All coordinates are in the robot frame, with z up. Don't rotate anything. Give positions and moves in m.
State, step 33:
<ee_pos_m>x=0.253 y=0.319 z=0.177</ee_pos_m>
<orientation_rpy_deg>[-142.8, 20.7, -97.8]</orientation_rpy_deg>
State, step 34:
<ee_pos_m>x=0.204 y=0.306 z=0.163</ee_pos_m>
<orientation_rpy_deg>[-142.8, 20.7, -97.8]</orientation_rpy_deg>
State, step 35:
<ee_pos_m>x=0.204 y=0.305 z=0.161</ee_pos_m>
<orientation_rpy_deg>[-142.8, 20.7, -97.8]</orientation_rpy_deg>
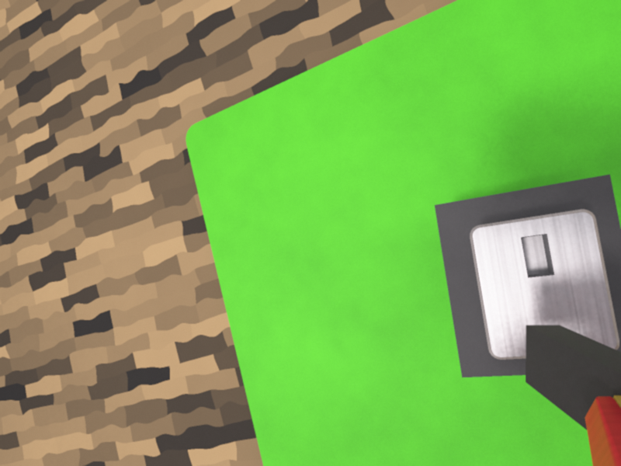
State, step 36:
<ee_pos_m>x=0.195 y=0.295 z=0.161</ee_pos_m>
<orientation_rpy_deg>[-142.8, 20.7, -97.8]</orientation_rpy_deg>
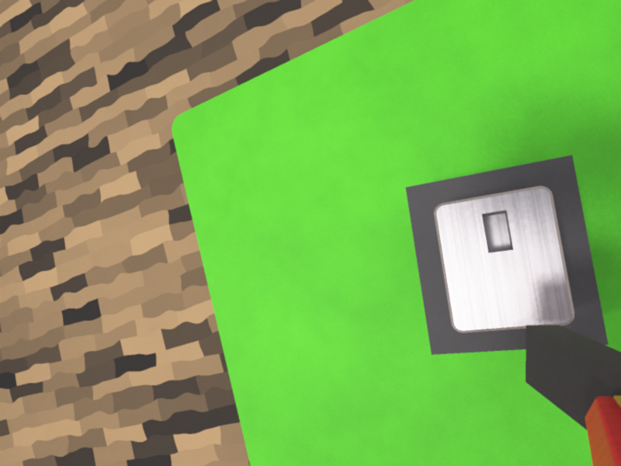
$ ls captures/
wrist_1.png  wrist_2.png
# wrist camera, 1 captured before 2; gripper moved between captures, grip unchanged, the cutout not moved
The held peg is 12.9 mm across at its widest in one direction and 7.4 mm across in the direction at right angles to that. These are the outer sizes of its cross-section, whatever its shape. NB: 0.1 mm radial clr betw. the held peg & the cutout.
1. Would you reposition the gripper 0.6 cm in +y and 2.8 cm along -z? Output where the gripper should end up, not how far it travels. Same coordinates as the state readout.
x=0.195 y=0.301 z=0.133
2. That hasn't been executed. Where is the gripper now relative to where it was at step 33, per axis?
x=-0.058 y=-0.024 z=-0.016
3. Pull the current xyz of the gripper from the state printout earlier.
x=0.195 y=0.295 z=0.161
